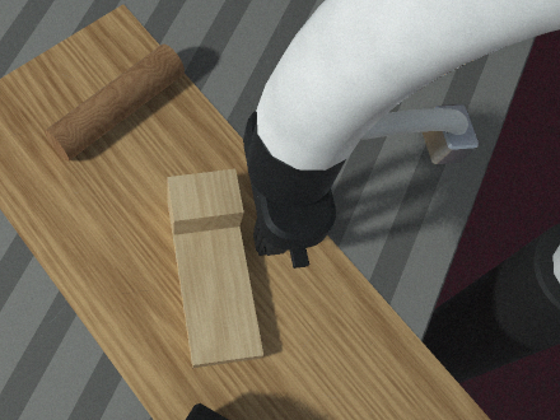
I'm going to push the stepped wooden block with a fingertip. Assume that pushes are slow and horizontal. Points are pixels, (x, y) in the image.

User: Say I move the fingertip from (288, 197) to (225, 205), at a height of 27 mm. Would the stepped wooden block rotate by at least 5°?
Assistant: Yes.
